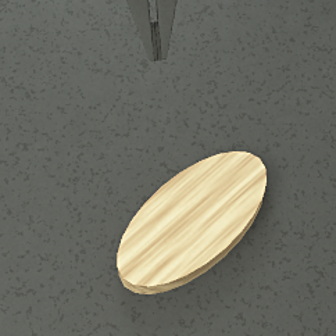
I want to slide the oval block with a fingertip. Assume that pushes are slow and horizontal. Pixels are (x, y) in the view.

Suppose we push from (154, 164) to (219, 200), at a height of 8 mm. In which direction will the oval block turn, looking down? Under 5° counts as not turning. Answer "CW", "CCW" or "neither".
CW
